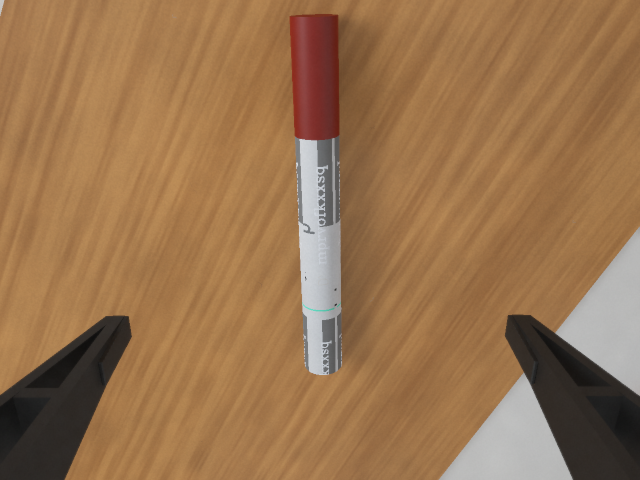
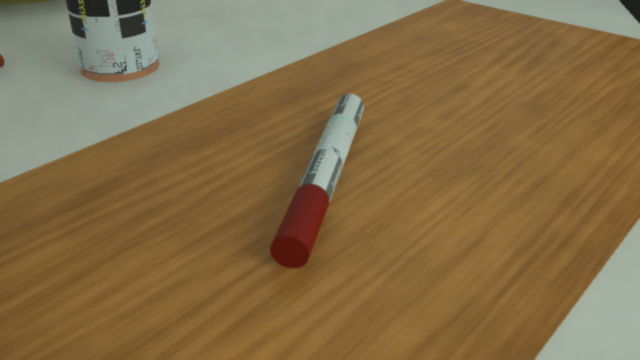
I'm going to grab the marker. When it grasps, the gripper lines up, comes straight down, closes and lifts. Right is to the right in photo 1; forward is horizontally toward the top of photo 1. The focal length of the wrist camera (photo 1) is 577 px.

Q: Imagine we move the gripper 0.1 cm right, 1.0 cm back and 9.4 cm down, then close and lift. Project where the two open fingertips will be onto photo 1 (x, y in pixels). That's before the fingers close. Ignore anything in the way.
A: (208, 213) and (431, 212)

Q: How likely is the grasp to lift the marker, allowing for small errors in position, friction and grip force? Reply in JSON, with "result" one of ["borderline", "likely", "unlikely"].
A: {"result": "likely"}

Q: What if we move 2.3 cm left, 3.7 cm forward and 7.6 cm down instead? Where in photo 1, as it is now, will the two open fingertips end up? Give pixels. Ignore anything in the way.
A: (113, 97) and (378, 97)

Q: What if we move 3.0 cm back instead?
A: (146, 429) and (489, 428)
